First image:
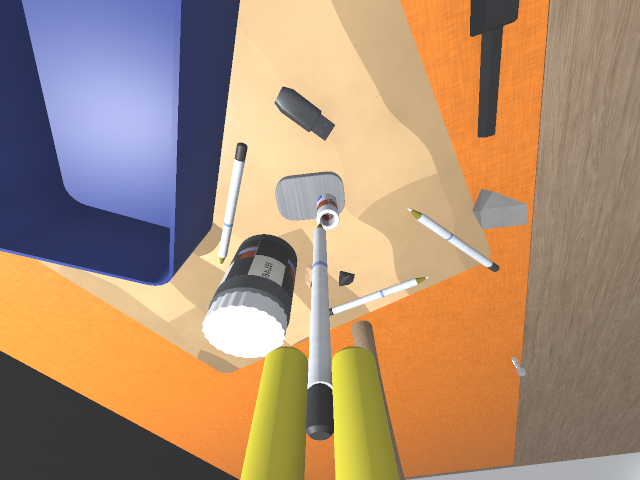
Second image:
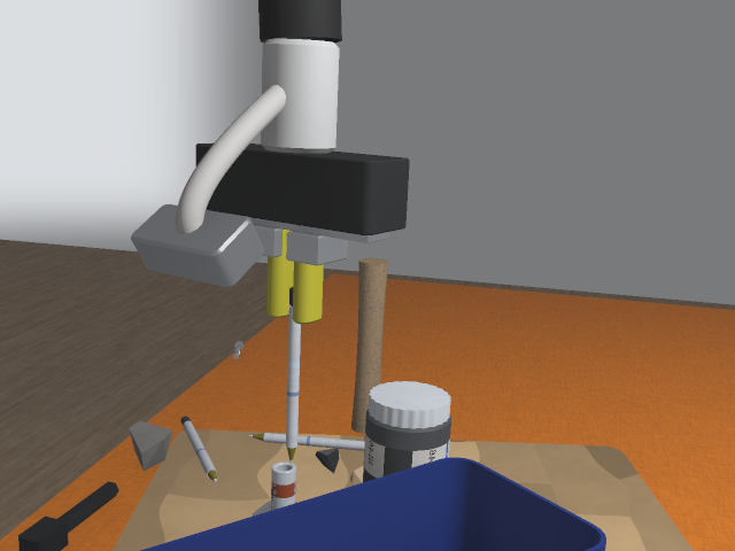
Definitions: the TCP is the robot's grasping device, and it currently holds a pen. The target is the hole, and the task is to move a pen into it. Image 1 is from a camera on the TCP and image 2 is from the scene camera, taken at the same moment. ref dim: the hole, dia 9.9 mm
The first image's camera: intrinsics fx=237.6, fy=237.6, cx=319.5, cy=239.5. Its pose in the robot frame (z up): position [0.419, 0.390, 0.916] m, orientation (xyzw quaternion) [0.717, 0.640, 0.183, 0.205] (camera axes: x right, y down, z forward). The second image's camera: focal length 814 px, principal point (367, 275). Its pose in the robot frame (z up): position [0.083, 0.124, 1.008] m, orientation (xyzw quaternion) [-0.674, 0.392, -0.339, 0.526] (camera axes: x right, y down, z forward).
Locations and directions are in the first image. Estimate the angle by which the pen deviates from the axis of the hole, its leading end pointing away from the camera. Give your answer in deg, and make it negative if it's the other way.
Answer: 0
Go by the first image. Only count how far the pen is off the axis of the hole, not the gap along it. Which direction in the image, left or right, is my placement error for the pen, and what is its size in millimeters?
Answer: Left, 5.6 mm
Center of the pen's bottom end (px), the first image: (320, 223)
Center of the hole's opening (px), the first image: (328, 220)
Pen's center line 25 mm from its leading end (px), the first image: (320, 243)
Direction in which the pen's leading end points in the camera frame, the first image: [0.00, -0.53, 0.85]
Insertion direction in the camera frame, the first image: [0.00, -0.53, 0.85]
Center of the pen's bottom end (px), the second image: (291, 464)
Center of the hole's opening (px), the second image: (283, 466)
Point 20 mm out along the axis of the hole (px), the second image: (284, 438)
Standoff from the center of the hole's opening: 0.36 cm
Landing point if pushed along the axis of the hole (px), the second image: (290, 469)
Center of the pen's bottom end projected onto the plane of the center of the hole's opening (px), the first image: (320, 220)
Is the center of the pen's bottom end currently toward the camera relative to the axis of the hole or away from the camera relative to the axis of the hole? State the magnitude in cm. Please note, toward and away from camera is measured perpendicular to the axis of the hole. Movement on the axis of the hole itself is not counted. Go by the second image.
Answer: 0.32 cm toward
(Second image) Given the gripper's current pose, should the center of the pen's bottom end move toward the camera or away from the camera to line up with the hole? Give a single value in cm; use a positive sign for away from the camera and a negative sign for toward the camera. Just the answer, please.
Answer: 0.32
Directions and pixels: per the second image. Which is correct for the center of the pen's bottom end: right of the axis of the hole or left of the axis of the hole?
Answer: Right
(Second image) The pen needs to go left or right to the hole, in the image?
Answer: Left
